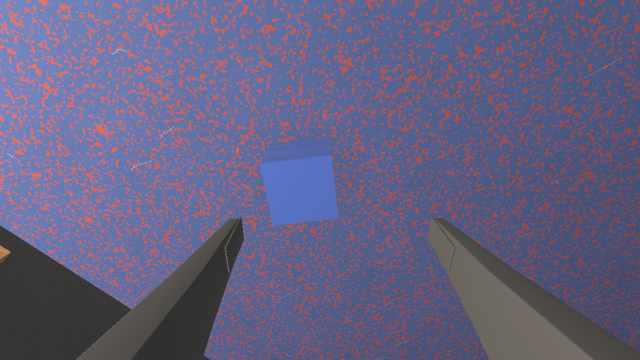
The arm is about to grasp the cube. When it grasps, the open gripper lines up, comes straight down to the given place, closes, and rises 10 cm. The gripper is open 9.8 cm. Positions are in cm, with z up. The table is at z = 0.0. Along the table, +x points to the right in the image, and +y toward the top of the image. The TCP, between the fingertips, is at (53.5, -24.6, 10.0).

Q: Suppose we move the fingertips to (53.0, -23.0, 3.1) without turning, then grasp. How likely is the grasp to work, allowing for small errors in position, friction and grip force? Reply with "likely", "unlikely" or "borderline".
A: likely
